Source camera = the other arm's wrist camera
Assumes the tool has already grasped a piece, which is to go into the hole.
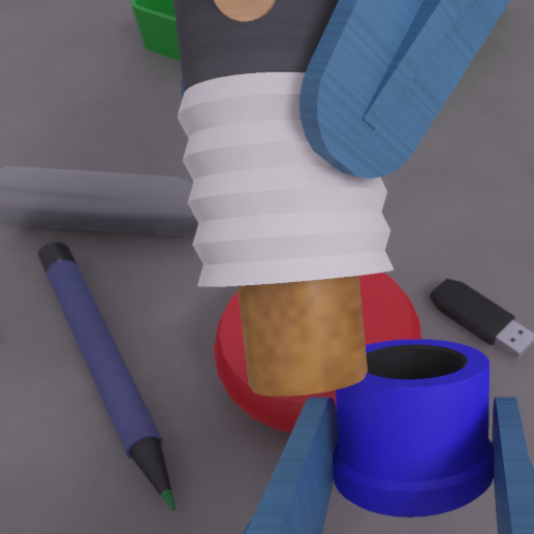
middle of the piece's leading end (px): (309, 382)
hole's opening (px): (412, 360)
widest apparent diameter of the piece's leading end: 113 px
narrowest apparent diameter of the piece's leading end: 22 px
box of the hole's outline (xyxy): [361, 345, 463, 378]
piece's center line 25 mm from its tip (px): (297, 256)
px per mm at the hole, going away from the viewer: 1.3
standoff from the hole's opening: 5 mm
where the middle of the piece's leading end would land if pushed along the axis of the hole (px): (310, 403)
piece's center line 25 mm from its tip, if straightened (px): (302, 257)
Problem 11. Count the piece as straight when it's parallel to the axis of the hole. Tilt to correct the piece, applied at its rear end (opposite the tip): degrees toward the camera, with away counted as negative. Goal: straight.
8°
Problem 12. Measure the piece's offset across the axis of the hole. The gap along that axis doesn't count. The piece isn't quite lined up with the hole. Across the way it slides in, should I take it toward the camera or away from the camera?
away
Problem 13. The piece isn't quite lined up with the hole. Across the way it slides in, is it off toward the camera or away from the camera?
toward
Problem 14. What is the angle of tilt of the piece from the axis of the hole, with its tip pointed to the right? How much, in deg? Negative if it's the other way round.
3
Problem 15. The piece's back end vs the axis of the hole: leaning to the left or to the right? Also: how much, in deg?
left, 3°
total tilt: 9°
